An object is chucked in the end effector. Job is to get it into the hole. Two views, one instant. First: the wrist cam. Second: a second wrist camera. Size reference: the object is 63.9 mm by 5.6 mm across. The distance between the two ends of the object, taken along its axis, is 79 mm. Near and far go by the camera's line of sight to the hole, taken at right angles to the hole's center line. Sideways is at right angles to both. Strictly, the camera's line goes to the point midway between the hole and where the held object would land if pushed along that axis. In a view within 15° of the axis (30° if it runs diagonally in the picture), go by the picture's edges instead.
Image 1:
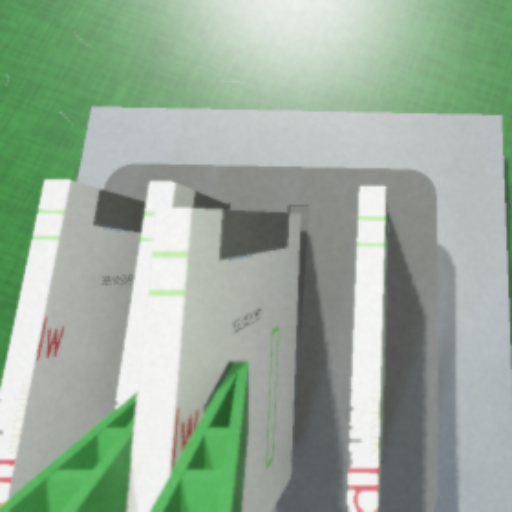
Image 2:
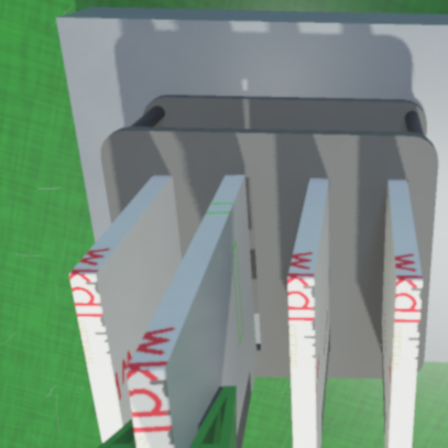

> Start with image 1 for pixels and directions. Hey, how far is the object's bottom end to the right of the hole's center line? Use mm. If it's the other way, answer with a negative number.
0
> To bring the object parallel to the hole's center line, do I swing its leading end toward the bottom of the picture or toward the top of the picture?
Down
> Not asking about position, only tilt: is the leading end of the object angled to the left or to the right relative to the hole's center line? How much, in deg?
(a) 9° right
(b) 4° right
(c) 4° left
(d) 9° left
b
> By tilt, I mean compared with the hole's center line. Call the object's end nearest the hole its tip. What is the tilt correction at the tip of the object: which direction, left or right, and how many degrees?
Left, 4°
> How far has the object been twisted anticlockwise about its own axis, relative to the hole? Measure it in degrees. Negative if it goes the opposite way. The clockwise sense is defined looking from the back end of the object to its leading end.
1
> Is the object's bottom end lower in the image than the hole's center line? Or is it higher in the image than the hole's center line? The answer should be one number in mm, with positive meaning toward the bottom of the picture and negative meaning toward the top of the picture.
3
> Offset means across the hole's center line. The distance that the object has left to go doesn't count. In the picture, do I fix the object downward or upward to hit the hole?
Fix it upward in the picture.
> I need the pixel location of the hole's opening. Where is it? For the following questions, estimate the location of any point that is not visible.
(290, 325)
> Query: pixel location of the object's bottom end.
(285, 338)
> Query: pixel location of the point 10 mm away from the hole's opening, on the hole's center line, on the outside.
(284, 328)
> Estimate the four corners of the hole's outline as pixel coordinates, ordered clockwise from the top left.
(288, 205), (309, 205), (292, 462), (268, 462)
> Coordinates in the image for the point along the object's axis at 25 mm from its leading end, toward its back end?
(259, 358)
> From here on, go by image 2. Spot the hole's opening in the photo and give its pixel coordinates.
(246, 269)
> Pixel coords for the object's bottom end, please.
(242, 273)
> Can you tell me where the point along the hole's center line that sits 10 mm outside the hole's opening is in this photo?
(239, 289)
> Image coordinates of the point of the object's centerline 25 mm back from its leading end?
(227, 326)
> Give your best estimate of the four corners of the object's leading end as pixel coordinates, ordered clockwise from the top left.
(225, 175), (245, 174), (257, 362), (239, 363)
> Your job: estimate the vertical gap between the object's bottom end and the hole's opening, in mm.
6 mm
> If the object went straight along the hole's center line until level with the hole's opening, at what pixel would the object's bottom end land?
(246, 262)
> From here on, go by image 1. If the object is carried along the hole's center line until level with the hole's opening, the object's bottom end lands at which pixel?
(289, 336)
